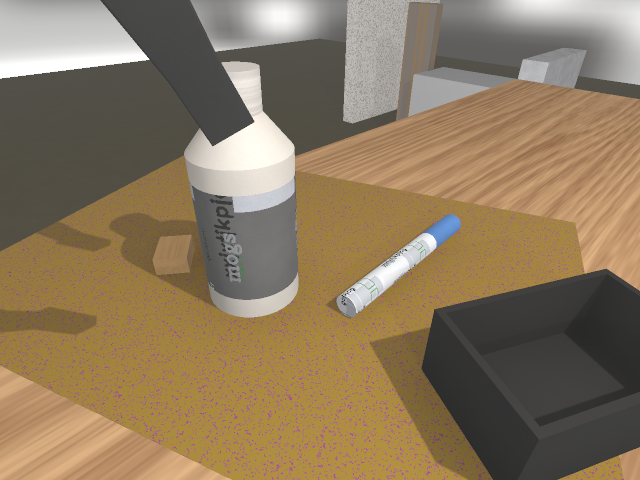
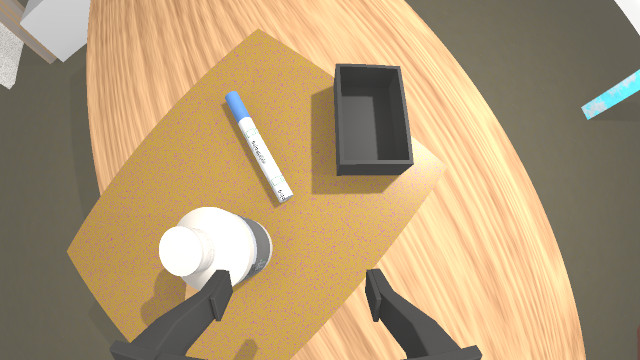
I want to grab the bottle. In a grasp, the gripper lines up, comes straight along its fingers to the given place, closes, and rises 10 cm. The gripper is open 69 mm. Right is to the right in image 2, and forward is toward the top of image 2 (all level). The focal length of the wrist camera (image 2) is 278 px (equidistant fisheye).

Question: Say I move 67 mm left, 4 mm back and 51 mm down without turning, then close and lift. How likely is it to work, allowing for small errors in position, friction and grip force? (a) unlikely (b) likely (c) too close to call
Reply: c

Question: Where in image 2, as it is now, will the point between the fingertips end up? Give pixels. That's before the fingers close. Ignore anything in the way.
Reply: [210, 273]

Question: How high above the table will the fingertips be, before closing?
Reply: 94 mm

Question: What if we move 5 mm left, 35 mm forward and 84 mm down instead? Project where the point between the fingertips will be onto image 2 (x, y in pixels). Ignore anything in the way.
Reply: [298, 224]

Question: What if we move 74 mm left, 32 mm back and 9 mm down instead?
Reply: [175, 323]

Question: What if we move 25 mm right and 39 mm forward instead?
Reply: [346, 207]

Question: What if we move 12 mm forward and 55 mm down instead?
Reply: [302, 254]

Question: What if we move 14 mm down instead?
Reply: [299, 279]

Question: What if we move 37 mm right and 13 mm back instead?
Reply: [369, 306]

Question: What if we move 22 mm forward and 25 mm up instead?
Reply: [293, 240]
